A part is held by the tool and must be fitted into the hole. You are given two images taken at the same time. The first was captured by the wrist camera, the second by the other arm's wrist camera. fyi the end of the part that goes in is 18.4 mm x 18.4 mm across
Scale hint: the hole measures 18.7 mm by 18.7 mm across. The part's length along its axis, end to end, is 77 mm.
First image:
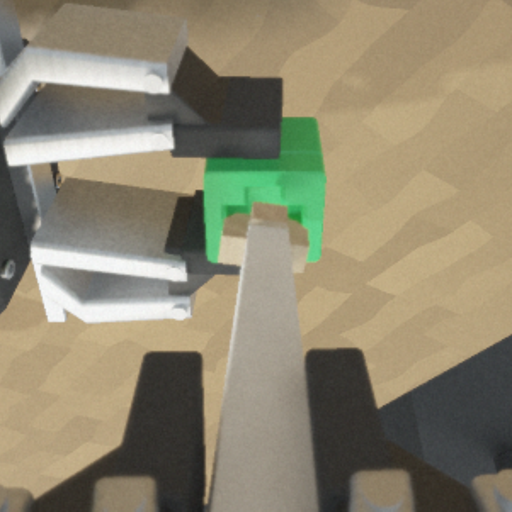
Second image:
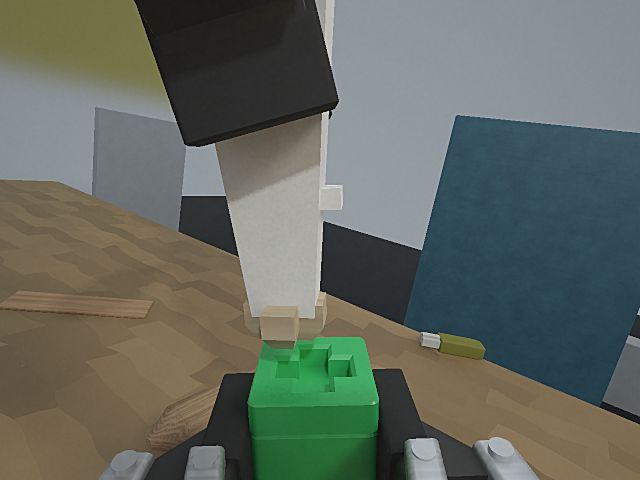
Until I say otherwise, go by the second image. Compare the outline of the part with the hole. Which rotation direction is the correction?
Counterclockwise
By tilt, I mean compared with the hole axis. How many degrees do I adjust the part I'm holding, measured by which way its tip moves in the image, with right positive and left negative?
-2°
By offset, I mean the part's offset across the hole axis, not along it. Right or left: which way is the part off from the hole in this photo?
It's off to the left.
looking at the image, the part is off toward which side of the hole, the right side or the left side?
the left side
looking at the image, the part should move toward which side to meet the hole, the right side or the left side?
the right side
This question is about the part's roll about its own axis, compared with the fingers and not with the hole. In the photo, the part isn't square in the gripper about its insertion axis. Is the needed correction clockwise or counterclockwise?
Counterclockwise
